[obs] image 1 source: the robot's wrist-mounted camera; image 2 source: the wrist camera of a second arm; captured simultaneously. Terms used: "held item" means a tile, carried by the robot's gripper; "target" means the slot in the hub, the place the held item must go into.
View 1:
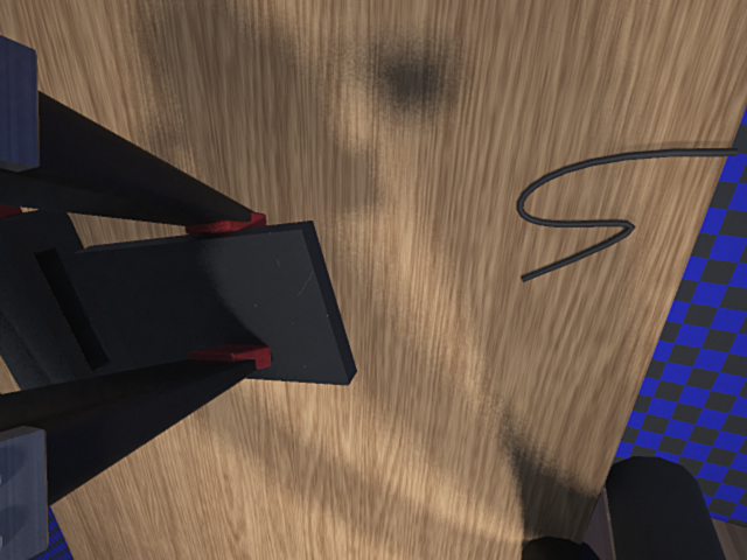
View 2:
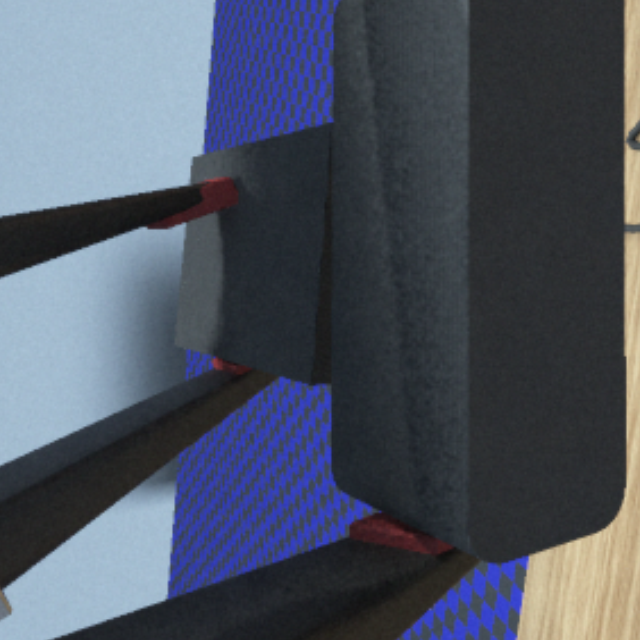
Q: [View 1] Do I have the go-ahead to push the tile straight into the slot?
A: Not yet. Turn the tile 4° clockwise, as seen from its tail end. Then slide it straight in.
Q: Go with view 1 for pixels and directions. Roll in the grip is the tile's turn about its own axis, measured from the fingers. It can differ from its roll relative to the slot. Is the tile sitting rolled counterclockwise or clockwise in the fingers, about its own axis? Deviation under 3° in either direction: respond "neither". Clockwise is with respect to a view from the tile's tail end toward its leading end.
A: counterclockwise
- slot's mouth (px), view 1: (75, 311)
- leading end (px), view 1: (115, 311)
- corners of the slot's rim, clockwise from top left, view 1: (34, 254), (56, 247), (110, 361), (93, 372)
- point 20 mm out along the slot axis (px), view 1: (110, 311)
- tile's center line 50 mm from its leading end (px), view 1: (224, 309)
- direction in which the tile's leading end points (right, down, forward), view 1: [-0.91, 0.04, 0.41]
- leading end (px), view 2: (339, 253)
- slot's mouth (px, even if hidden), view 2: (399, 254)
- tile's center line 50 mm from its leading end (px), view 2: (247, 251)
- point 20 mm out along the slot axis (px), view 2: (347, 253)
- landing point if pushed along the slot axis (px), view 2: (398, 254)
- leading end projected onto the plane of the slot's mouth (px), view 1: (74, 311)
